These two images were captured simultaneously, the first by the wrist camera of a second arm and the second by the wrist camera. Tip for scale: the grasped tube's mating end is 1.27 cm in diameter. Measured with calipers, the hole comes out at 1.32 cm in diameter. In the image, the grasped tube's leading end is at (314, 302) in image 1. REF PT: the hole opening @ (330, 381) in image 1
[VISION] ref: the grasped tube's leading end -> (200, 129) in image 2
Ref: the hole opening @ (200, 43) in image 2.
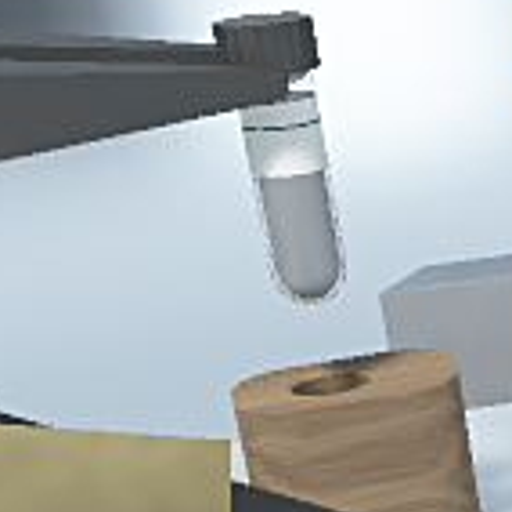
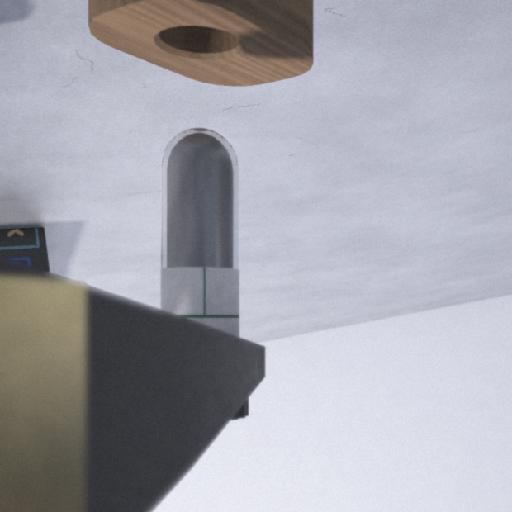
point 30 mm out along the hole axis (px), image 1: (298, 213)
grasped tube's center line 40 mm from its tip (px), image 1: (270, 66)
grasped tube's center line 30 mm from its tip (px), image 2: (200, 309)
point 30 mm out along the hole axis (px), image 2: (200, 224)
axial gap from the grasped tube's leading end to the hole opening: 14 mm
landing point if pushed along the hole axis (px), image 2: (200, 43)
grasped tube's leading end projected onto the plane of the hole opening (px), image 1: (329, 381)
